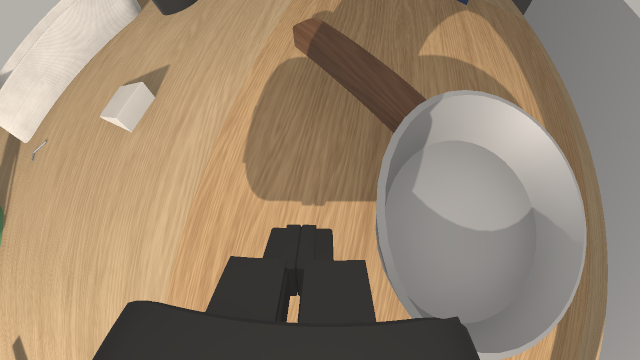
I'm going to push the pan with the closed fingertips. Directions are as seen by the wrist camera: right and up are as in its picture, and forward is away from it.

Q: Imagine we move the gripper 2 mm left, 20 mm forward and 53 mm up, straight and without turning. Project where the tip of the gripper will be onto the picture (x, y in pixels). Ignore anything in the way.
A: [301, 130]

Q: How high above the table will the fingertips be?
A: 22 mm

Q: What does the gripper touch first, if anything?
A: Nothing

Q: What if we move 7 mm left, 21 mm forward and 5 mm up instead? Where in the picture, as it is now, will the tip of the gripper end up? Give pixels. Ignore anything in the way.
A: [292, 221]

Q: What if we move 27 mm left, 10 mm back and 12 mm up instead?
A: [236, 215]

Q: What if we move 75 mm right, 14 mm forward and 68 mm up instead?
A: [439, 106]

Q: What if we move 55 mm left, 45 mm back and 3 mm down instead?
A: [138, 265]

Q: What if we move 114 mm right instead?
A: [507, 227]
